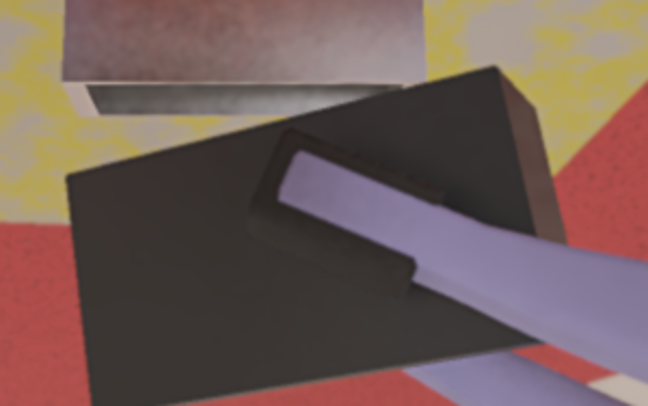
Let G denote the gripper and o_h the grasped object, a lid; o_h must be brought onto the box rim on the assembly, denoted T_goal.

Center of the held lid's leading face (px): (304, 138)
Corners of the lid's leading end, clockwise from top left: (64, 173), (496, 63), (535, 105), (159, 195)
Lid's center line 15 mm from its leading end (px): (330, 289)
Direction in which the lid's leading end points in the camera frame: [-0.16, -0.94, 0.29]
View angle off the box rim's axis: 75°
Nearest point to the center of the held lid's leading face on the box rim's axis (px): (244, 154)
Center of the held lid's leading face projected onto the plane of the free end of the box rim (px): (303, 82)
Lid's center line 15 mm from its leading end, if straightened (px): (306, 291)

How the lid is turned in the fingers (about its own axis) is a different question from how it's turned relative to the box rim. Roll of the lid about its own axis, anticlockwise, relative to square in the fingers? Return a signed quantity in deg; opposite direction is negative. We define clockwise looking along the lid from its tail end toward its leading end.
24

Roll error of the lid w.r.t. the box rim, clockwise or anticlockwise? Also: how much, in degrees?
23° anticlockwise

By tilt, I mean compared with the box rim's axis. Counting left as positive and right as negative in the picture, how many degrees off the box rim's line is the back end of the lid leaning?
-9°

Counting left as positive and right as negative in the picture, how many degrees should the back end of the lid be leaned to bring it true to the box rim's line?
9°

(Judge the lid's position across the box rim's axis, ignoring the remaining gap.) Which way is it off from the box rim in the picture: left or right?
Right

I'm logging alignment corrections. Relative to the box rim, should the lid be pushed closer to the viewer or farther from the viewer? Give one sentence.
It should be pushed farther from the viewer.

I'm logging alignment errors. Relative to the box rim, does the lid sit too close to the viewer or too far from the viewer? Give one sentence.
It sits too close to the viewer.

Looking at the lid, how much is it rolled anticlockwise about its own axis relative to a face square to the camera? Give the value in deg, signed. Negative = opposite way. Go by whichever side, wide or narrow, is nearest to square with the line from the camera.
18
